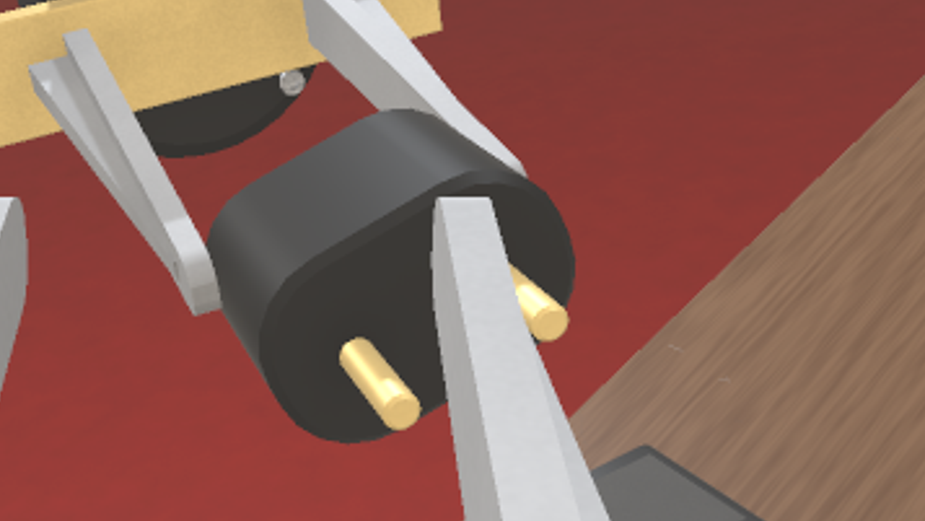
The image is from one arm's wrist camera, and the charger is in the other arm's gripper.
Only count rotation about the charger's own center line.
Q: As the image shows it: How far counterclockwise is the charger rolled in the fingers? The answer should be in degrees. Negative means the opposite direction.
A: 15
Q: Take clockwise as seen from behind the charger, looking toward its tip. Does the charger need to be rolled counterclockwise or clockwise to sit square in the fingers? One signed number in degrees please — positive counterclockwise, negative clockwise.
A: 15
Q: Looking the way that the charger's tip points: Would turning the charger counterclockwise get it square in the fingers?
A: yes
